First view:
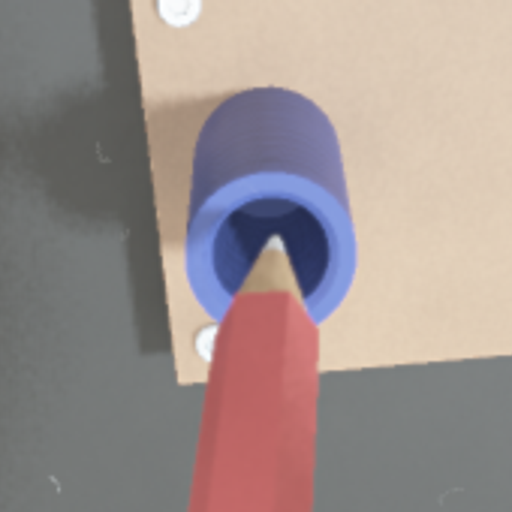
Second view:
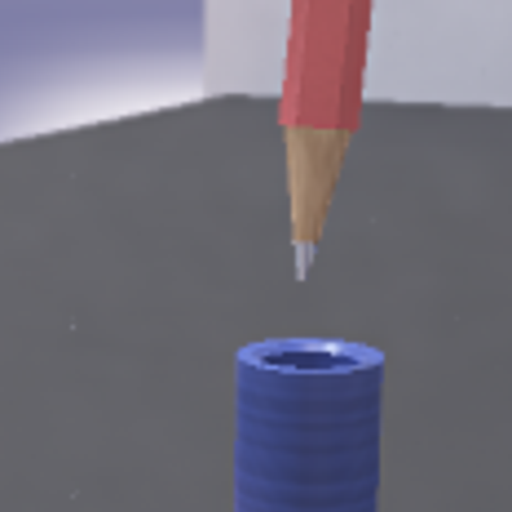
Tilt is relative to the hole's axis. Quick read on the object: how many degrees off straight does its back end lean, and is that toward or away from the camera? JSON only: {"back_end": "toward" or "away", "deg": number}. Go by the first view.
{"back_end": "away", "deg": 7}
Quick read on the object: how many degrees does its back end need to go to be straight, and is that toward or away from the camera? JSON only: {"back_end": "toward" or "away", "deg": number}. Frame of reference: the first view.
{"back_end": "toward", "deg": 7}
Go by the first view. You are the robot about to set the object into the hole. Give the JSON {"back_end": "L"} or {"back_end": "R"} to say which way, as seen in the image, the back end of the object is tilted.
{"back_end": "L"}
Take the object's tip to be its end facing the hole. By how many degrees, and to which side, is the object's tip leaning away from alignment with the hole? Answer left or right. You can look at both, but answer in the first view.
4 degrees, right
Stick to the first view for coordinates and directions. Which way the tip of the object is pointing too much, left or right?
It points too much to the right.
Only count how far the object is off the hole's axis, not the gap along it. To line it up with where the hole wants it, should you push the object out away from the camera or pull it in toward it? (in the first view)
Push out
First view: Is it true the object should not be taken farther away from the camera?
No
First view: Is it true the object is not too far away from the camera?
Yes
